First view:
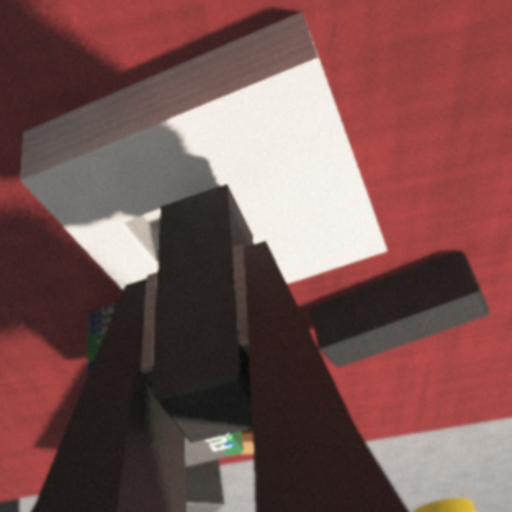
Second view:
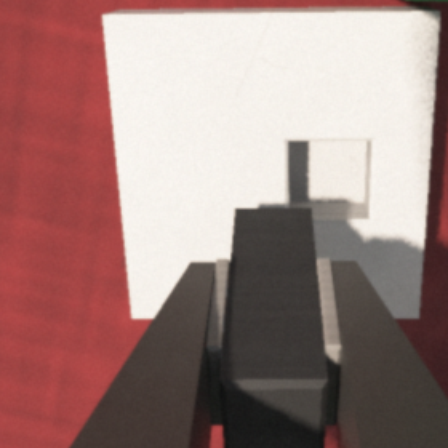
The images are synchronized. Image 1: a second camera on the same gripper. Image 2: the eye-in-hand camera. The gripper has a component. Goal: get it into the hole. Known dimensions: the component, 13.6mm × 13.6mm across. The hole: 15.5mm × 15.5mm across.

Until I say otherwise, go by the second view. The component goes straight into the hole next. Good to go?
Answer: Not yet. Tilt the component's rear end 10.6 degrees toward the camera, pivoting on its leading end. Move the component 10.8 mm right and 8.1 mm toward the camera. Then push it straight in.
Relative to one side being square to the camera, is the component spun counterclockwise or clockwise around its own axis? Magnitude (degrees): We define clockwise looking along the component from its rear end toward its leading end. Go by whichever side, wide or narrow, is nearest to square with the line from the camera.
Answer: 0.0 degrees
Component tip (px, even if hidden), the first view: [207, 218]
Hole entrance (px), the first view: [173, 233]
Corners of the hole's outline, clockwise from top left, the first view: [123, 225], [192, 199], [220, 241], [156, 264]
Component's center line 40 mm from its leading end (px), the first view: [212, 387]
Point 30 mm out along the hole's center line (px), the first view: [187, 357]
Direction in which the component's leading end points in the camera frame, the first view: [0.00, -0.69, 0.72]
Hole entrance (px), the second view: [329, 182]
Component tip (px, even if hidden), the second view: [273, 237]
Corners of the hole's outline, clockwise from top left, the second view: [288, 142], [372, 141], [369, 220], [288, 221]
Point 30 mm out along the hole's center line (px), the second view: [339, 242]
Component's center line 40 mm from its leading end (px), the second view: [273, 396]
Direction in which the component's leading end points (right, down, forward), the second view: [-0.01, -0.53, 0.85]
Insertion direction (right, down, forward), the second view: [0.02, -0.36, 0.93]
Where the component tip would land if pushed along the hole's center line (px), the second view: [274, 224]
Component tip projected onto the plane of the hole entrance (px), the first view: [203, 192]
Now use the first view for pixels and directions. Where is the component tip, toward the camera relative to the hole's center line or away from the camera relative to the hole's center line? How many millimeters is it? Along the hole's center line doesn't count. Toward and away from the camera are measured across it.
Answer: Toward, 11.5 mm
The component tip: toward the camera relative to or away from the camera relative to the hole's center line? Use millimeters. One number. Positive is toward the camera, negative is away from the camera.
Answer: 11.5
